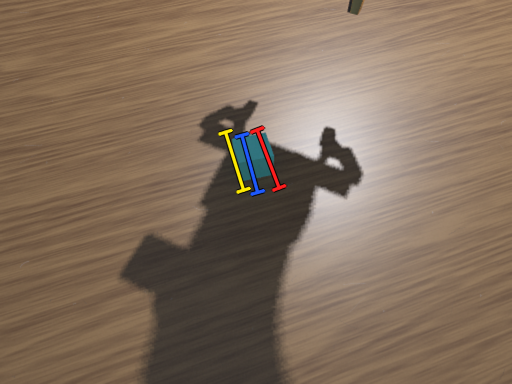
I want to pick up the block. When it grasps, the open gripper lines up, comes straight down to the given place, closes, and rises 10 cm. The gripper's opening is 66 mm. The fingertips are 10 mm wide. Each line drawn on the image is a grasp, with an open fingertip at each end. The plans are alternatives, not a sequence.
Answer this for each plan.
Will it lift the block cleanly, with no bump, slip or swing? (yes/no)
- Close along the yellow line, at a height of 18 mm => yes
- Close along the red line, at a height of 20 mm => yes
